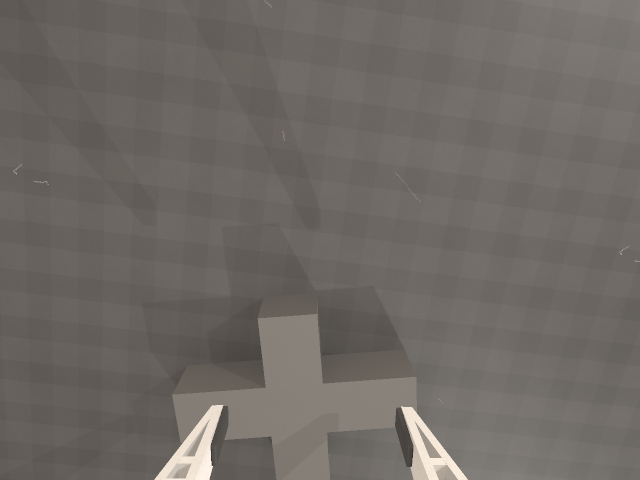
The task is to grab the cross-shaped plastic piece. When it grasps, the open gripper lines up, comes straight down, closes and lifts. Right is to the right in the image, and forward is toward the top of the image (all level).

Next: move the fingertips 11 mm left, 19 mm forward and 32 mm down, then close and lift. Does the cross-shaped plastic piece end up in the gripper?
Yes

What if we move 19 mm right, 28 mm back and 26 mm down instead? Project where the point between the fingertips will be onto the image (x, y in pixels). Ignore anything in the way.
(354, 430)

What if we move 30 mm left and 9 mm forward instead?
(231, 395)
